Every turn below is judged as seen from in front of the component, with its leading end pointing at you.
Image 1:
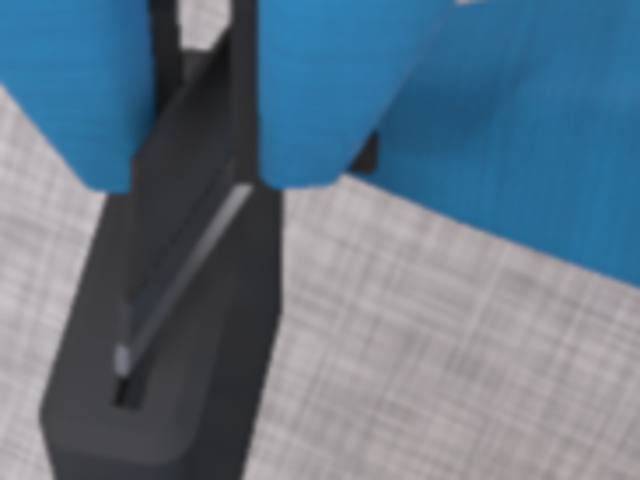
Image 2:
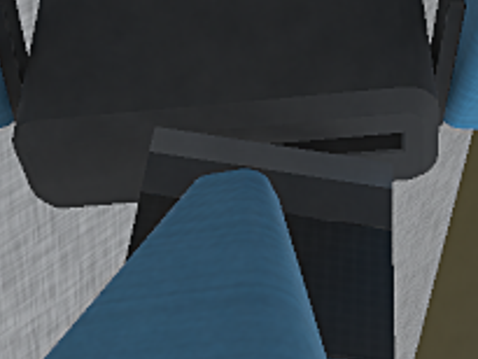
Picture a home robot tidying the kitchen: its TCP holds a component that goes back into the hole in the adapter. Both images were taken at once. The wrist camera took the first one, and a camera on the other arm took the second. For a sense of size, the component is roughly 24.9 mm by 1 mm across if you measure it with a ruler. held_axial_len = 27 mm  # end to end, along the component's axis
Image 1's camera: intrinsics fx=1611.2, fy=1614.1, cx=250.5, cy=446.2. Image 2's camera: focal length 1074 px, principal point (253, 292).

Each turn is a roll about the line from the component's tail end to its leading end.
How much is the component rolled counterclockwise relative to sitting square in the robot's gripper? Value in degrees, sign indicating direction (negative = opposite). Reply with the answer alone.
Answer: 27
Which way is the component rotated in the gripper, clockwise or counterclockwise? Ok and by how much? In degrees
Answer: Counterclockwise, 27 deg
